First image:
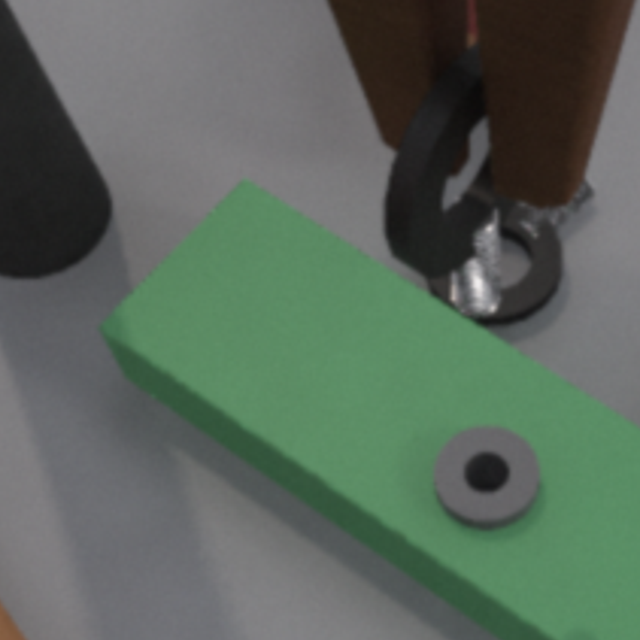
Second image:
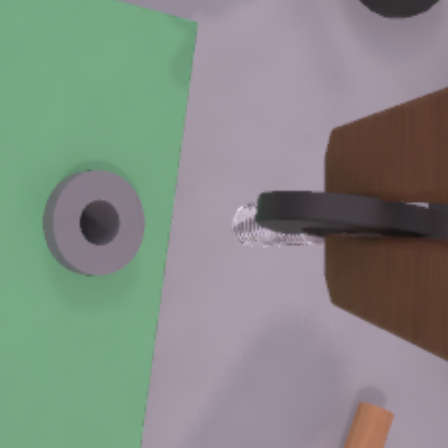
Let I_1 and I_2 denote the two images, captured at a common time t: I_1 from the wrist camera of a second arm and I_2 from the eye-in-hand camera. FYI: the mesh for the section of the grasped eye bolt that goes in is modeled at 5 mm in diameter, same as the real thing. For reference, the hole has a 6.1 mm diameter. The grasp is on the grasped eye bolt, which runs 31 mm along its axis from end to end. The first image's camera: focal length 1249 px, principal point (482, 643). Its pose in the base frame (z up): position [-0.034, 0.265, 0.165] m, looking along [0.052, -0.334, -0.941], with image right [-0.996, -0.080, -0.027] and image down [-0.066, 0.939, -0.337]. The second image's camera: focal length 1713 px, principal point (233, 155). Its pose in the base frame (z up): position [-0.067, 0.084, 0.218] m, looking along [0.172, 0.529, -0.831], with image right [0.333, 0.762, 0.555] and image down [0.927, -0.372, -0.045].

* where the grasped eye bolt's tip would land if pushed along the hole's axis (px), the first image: (485, 464)
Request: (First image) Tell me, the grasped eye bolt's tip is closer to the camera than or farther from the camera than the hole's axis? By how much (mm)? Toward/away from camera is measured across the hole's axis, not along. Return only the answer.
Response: 1 mm farther
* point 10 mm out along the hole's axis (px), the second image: (137, 221)
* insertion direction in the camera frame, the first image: [0.03, 0.34, 0.94]
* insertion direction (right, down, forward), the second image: [-0.55, 0.05, 0.83]
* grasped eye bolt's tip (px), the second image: (248, 224)
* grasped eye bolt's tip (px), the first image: (476, 297)
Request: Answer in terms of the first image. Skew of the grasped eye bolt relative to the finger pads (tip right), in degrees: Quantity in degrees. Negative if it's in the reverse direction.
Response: -3
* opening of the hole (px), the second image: (99, 222)
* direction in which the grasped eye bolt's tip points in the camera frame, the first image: [0.03, 0.34, 0.94]
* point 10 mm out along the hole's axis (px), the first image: (484, 435)
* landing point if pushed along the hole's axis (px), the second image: (93, 227)
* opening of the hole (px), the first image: (486, 472)
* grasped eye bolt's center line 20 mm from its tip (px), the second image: (354, 222)
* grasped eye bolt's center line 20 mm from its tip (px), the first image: (469, 164)
